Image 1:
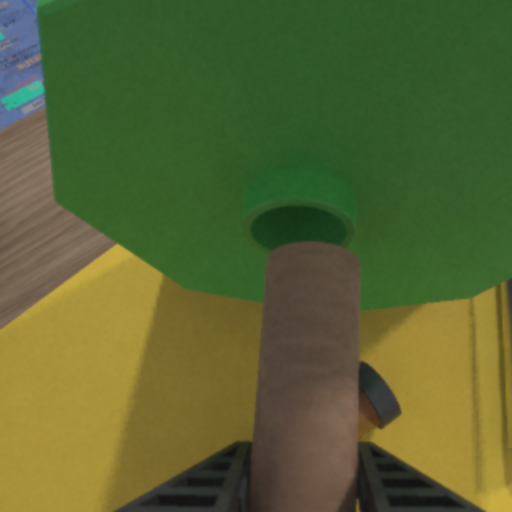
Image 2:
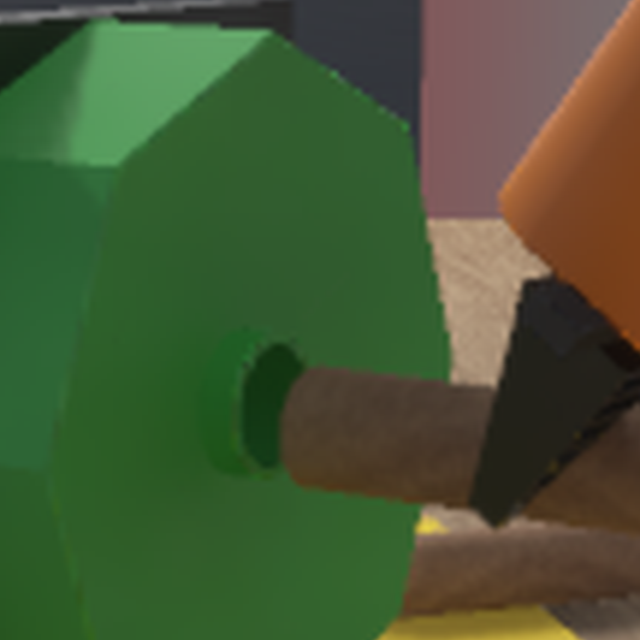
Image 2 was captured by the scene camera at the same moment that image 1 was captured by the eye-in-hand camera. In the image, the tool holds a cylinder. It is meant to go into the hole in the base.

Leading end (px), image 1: [313, 265]
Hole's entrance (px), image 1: [298, 233]
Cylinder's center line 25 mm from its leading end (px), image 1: [308, 366]
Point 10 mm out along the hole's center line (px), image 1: [297, 271]
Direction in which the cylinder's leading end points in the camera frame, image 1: [0.04, -0.96, 0.29]
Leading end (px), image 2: [314, 426]
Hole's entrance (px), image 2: [274, 405]
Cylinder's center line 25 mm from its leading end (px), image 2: [432, 442]
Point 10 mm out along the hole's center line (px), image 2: [321, 411]
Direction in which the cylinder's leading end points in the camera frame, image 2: [-0.85, -0.10, 0.52]
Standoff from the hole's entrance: 6 mm
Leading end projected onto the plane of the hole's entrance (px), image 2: [284, 423]
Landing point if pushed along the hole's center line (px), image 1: [313, 241]

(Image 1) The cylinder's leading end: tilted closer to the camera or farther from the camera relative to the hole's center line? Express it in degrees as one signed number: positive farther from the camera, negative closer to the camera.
0

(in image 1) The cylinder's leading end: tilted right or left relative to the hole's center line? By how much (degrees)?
1° right

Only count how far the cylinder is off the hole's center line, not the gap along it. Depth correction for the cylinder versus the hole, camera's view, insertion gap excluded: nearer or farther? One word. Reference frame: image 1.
nearer

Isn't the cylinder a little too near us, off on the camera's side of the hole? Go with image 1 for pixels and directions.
No

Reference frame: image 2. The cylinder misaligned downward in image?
Yes

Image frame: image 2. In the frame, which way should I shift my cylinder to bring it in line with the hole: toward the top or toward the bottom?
top
